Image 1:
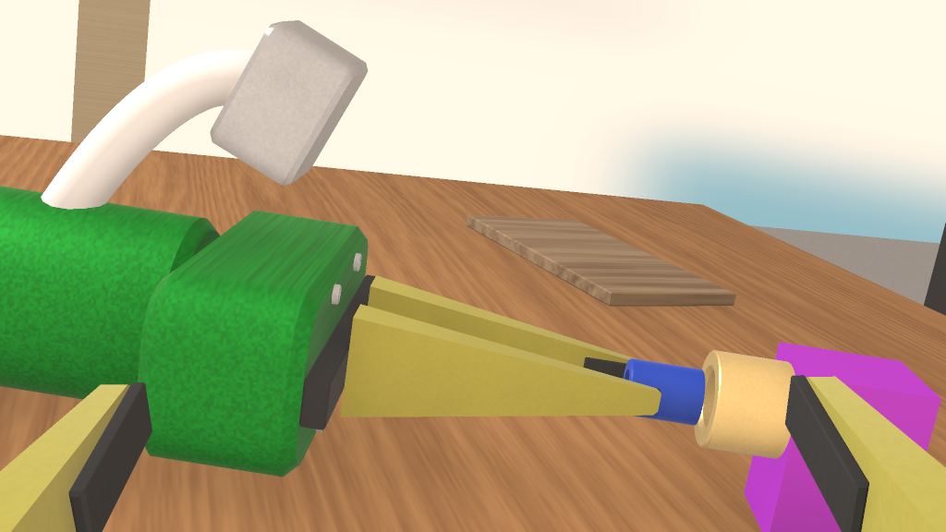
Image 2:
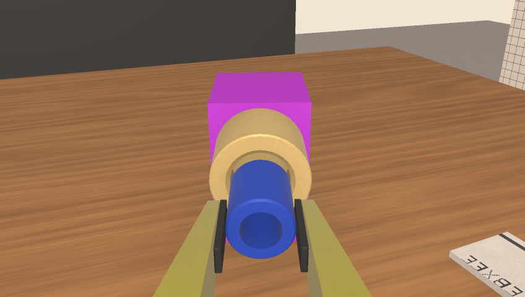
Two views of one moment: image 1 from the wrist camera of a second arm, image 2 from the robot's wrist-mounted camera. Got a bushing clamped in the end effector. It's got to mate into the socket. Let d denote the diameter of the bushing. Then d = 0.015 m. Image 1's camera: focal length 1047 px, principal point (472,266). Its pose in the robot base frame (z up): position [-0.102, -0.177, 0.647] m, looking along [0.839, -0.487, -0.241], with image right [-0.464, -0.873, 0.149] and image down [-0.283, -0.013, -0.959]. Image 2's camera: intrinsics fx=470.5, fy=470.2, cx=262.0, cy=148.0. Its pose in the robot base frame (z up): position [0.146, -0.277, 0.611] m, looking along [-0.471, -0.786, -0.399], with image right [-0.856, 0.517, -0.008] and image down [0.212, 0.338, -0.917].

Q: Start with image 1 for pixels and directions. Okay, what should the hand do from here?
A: It's lined up and straight, so slide it straight in.
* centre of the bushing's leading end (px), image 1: (697,397)
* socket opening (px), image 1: (706,398)
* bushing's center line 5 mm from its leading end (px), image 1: (679,394)
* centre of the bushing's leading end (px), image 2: (260,187)
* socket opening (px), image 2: (260,182)
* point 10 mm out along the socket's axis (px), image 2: (260,202)
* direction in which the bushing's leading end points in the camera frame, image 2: [-0.01, -0.40, 0.92]
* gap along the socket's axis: 2.2 mm
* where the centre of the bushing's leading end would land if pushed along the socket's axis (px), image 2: (260,182)
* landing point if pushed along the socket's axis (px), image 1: (706,398)
